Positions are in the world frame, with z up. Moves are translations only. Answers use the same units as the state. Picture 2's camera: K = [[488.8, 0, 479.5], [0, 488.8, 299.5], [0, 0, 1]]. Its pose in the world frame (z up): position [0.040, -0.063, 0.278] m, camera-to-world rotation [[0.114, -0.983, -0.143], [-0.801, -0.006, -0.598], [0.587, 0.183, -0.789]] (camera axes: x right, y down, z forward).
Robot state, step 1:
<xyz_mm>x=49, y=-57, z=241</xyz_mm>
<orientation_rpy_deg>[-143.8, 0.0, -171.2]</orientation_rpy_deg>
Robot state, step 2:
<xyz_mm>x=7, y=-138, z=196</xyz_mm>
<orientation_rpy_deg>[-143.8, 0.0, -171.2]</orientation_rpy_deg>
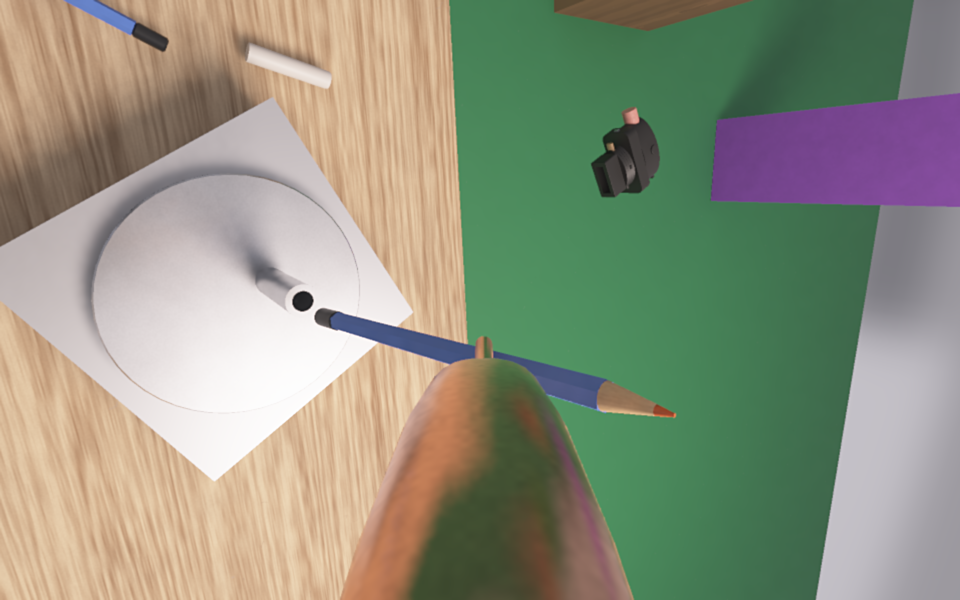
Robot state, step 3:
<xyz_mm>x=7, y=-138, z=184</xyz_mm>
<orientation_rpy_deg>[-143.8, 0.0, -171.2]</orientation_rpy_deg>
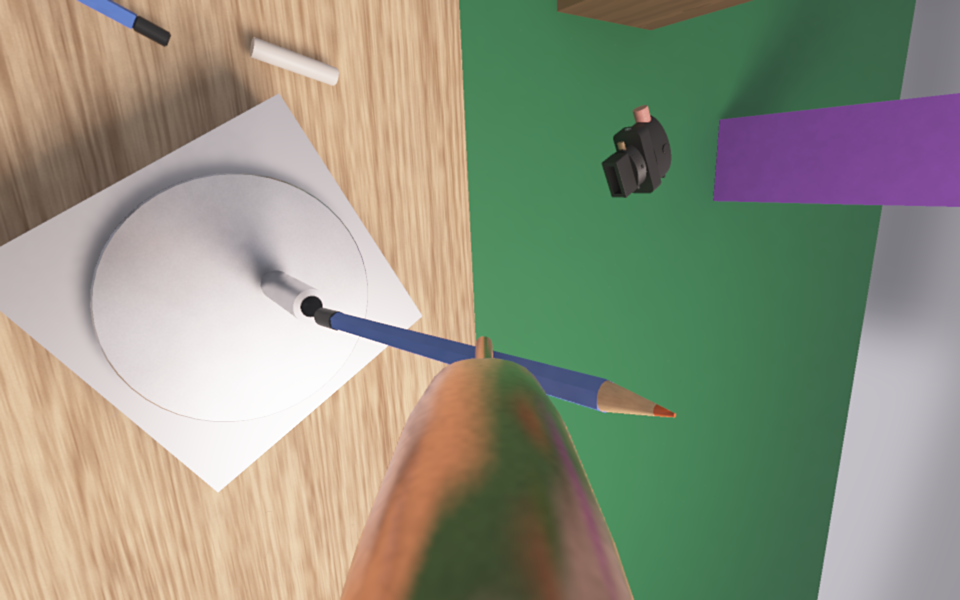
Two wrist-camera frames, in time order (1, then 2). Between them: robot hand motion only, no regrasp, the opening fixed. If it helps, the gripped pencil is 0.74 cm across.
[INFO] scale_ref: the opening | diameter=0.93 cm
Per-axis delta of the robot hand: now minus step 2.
x=0, y=0, z=-12
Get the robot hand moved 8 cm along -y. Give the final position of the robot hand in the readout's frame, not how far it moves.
x=7, y=-218, z=184
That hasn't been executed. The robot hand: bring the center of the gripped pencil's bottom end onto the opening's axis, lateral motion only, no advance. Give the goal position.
x=9, y=-137, z=184
